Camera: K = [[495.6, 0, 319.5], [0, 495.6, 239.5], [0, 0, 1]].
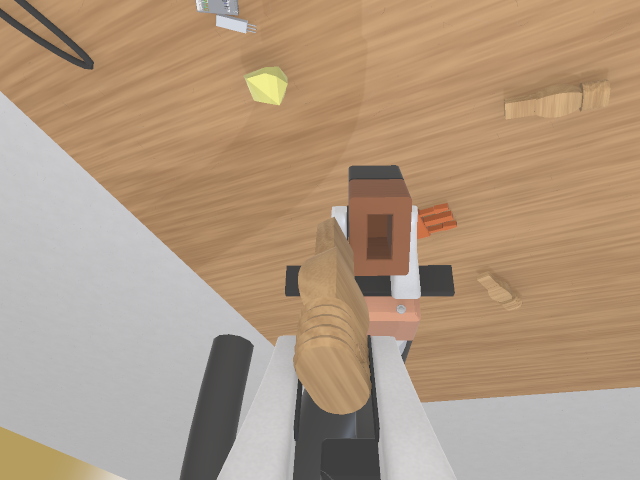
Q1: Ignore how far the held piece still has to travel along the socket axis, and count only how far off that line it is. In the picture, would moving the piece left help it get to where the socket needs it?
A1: No
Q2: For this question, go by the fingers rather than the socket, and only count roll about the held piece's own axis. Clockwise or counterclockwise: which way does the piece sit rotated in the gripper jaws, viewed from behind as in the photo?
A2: Counterclockwise
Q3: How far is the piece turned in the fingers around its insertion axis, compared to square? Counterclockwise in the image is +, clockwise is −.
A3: 26°
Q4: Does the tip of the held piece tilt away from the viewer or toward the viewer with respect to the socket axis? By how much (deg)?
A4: 4° toward
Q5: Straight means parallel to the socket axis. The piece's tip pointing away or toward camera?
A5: toward
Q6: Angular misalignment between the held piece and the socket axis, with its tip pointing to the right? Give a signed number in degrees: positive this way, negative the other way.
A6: 0
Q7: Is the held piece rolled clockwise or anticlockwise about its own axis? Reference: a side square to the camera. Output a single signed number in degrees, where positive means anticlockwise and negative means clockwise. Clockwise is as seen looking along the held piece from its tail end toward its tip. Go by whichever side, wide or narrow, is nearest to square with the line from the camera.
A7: 27
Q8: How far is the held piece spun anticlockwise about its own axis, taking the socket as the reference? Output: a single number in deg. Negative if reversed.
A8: 25
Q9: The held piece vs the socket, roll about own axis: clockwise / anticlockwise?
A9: Anticlockwise
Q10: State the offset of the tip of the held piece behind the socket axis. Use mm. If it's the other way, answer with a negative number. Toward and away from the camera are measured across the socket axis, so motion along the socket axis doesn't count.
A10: -1.7
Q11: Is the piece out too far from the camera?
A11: No
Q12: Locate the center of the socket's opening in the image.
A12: (379, 237)
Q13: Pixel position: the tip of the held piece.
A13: (335, 236)
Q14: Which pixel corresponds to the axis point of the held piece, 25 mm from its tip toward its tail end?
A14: (334, 272)
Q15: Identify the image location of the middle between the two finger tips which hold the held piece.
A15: (336, 340)
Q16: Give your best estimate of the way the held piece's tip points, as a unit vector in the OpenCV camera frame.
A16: [0.04, -0.46, 0.89]
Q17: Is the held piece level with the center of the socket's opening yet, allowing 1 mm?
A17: Yes
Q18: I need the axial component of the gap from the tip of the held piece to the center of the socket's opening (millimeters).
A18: 0.7
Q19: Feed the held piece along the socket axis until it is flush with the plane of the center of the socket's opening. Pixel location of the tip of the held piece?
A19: (335, 236)
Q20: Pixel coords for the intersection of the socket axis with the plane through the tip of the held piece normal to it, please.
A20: (379, 238)
